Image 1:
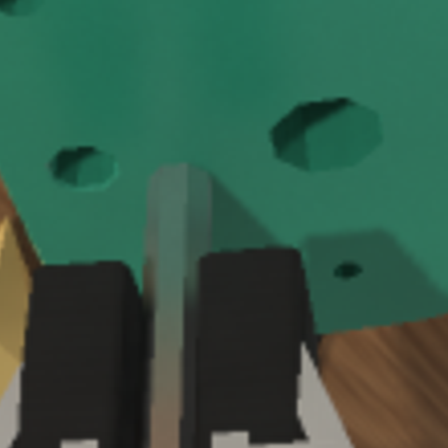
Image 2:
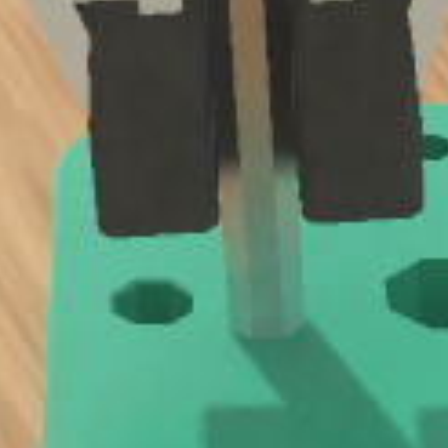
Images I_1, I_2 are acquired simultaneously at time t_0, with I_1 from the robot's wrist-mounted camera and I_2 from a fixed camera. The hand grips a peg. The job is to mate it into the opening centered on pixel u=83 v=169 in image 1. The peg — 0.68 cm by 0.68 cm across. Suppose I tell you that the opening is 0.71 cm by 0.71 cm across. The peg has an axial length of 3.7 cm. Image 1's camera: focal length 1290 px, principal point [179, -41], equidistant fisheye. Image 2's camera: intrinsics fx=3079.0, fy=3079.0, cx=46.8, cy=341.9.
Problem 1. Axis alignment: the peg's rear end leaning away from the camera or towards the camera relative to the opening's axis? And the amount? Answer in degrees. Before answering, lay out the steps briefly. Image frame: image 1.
If it were straight, the peg would be seen about 53° from end-on
It's seen about 51° from end-on
Its rear end leans 53 - 51 = 2° towards the camera, so its tip points away from the camera
=> towards, 2°

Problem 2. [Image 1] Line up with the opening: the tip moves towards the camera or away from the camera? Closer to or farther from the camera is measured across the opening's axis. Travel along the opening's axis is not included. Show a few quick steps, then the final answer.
Image 1: tip at [180, 183], opening at [83, 169]
Image 2: tip at [267, 319], opening at [153, 301]
Let g be the gap along the axis, d the offset away from image 1's camera, and s the offset to the right in image 1
s ≈ 10.8 mm
In image 1 it looks 1.2 mm out along the axis: 0.79 g + 0.62 d - 0.03 s = 1.2
In image 2 it looks -2.0 mm out along the axis: 0.85 g - 0.51 d - 0.11 s = -2.0
Solving: g = 0.3 mm, d = 2.1 mm
=> towards

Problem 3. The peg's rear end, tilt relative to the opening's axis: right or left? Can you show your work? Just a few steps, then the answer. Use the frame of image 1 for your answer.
Tip at [180, 183]
30 mm back along its center line: [172, 421]
If it were straight, that would be at [188, 423]
The difference has a component of 16.1 px left
At about 10.29 px/mm, that's 16.1 / 10.29 = 1.6 mm
Its rear end leans asin(1.6 / 30) = 3° that way, so its tip points right
=> left

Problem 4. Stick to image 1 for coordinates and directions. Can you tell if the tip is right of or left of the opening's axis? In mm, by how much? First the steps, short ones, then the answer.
Tip at [180, 183], opening at [83, 169]
Gap along the axis ≈ 0.4 mm
Pushed straight in, it lands at [180, 180]
Its miss has a component of 97.3 px right
Scale that way ≈ 9.02 px/mm
Offset = 97.3 / 9.02 = 10.8 mm
=> right, 10.8 mm

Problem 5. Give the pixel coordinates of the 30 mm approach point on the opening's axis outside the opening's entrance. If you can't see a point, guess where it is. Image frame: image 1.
[77, 411]

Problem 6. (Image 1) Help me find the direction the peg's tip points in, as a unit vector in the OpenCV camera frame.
[0.03, -0.66, 0.75]

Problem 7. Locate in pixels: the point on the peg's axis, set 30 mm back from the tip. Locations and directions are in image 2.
[246, 13]

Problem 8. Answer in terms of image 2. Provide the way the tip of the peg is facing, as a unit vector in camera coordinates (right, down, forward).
[0.09, 0.86, 0.51]

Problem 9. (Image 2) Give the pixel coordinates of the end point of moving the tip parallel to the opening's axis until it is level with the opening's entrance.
[267, 322]

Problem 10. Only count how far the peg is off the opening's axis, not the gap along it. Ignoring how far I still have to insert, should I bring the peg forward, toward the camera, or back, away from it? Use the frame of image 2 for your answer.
I should bring it back.

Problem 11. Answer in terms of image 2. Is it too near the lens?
Yes
